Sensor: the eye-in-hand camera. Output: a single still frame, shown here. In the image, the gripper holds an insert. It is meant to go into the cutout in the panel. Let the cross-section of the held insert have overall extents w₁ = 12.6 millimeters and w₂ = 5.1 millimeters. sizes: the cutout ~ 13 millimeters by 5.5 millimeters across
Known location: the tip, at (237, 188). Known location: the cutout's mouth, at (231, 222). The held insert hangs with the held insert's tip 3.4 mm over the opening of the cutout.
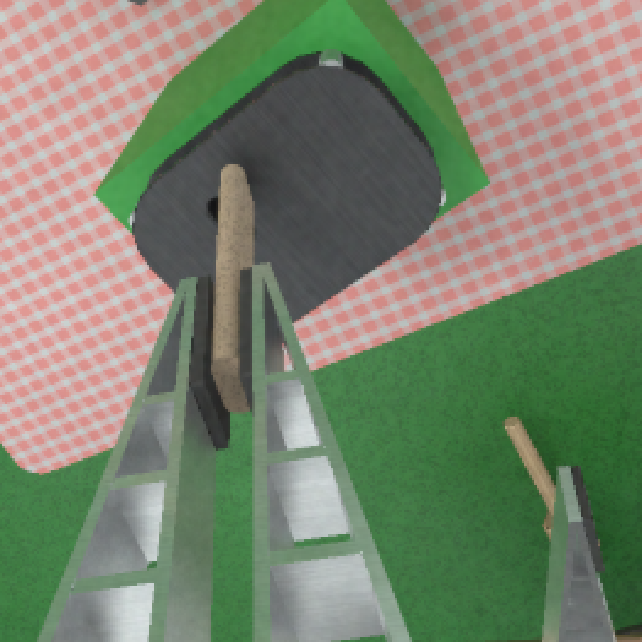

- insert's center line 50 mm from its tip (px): (234, 351)
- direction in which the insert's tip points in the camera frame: [0.01, -0.55, 0.84]
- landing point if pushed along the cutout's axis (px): (238, 182)
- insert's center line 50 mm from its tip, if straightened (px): (204, 311)

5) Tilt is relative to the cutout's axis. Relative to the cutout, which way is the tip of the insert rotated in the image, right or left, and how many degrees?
Left, 7 degrees

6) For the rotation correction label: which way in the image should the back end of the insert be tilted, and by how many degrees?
Left, 7°

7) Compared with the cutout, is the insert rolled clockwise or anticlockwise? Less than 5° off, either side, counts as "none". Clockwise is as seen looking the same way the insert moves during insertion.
clockwise

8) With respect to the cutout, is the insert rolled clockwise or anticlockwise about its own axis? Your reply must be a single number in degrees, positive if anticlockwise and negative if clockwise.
-27

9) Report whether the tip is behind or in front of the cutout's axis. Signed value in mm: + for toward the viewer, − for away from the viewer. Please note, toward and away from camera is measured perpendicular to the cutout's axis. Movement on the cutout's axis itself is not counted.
9.7

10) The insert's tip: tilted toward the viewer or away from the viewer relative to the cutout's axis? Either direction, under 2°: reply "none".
toward

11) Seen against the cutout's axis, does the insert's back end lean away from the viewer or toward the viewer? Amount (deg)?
away, 8°

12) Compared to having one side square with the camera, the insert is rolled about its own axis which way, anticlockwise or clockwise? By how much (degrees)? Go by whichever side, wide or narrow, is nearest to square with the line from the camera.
anticlockwise, 15°
